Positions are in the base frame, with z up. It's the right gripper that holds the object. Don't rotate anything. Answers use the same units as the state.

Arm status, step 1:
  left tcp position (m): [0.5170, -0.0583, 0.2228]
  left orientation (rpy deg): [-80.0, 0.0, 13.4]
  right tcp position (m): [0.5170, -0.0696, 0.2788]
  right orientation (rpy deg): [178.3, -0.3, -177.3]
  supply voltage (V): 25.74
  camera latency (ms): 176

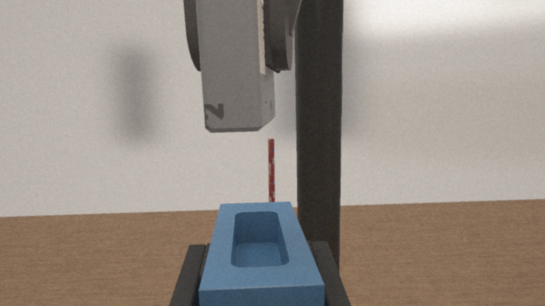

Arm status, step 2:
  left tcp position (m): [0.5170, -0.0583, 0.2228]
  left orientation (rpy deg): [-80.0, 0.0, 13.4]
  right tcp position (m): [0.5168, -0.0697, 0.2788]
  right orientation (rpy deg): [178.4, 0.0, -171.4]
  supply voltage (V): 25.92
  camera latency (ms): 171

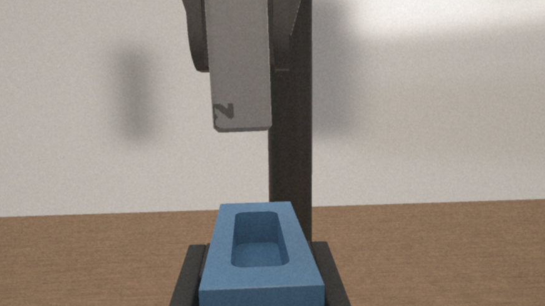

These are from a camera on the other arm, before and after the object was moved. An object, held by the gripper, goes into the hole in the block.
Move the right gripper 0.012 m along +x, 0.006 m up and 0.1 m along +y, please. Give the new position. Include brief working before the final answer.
Now at [0.5168, -0.0697, 0.2788]
Move by [0.0120, 0.1000, 0.0060]
x: 0.5168 + 0.0120 = 0.5288
y: -0.0697 + 0.1000 = 0.0303
z: 0.2788 + 0.0060 = 0.2848
Answer: [0.5288, 0.0303, 0.2848]
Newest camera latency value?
171 ms
